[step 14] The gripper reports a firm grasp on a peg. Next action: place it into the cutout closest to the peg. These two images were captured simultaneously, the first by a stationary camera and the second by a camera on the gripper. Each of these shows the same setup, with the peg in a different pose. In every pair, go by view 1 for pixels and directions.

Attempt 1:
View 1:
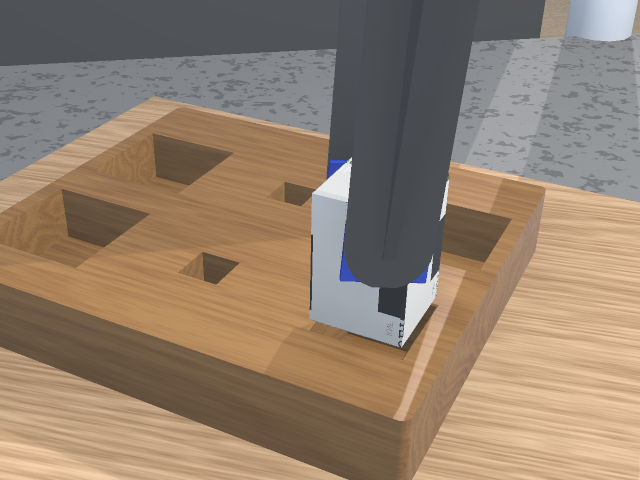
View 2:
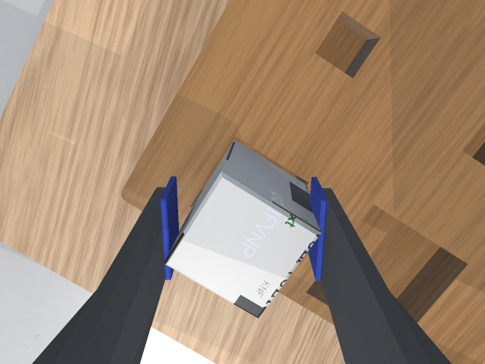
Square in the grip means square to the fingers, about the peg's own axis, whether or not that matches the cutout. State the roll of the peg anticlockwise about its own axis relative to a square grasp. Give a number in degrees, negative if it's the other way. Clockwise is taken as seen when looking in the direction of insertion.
-32

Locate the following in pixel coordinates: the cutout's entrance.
(374,317)

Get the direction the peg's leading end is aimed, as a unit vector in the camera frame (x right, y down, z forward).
[-0.02, 0.86, 0.51]

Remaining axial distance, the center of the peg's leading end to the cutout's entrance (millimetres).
3 mm

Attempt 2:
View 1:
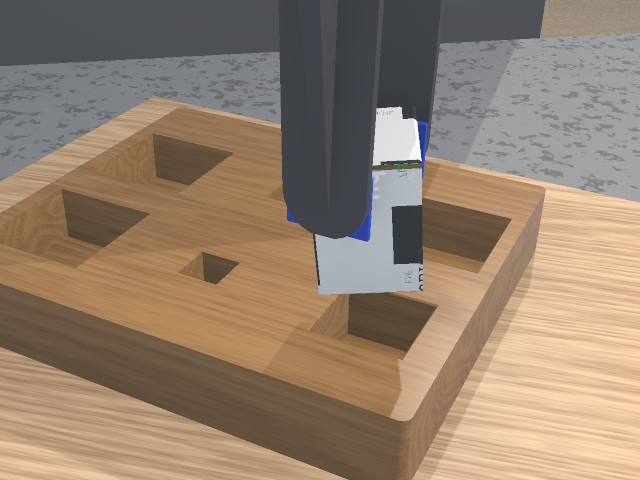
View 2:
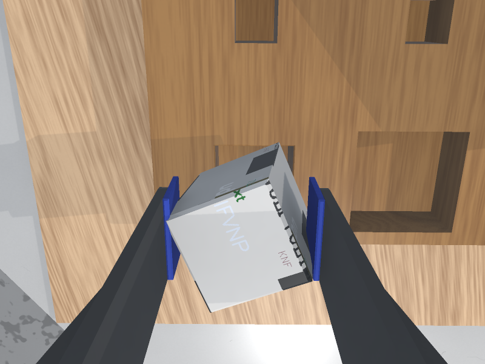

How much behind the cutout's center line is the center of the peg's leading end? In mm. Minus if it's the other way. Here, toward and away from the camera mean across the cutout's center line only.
1

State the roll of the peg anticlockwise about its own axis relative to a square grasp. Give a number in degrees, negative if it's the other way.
24

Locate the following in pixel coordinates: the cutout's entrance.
(374,317)

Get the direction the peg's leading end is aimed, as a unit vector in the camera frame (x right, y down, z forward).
[0.08, 0.80, 0.59]

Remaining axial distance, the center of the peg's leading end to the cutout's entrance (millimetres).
17 mm
